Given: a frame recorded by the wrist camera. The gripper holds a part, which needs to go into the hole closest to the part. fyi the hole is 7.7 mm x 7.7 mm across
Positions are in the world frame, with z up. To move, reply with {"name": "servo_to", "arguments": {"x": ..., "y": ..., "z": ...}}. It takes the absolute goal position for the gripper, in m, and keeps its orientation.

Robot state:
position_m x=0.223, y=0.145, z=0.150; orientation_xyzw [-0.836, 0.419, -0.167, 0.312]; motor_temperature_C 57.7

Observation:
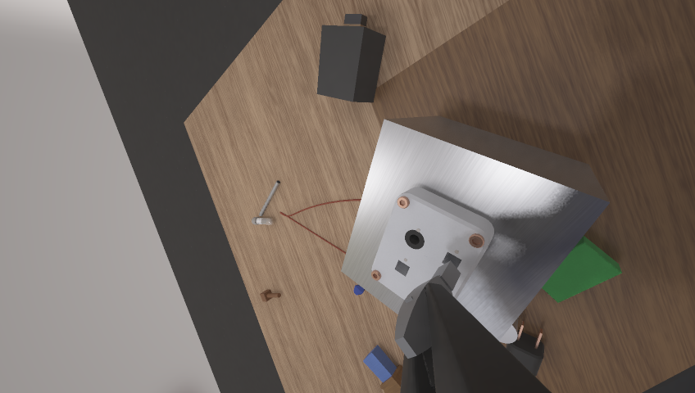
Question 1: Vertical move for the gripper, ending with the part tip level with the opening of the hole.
{"name": "servo_to", "arguments": {"x": 0.223, "y": 0.145, "z": 0.142}}
